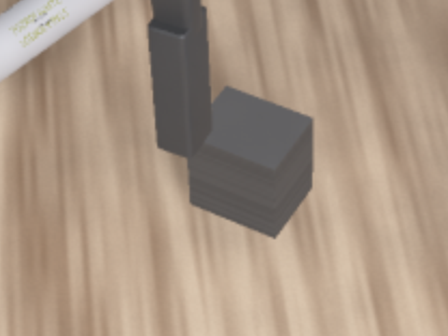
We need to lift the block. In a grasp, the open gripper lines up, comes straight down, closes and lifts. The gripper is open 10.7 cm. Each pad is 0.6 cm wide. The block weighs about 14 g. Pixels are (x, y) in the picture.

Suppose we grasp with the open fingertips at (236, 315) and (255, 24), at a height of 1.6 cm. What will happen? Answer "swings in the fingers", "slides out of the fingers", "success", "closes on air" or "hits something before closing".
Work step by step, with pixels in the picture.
Way in: clear.
The fingers overlap it by 1.1 cm from their tips.
Width at the pads: 2.6 cm
Once gripped, the pads press on it about 10° from head-on.
Weight: about 14 g
Center of mass: (250, 161), 0.1 cm horizontally from the middle of where it's gripped
The pads can hold that.
Answer: success
